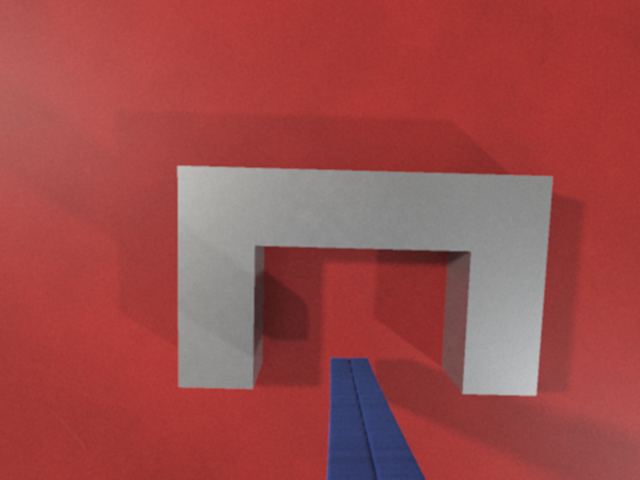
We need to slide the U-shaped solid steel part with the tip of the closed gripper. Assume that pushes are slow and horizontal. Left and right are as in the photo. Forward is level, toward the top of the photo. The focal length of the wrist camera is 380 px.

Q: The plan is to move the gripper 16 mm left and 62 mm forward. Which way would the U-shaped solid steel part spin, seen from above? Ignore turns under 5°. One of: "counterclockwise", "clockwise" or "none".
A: clockwise
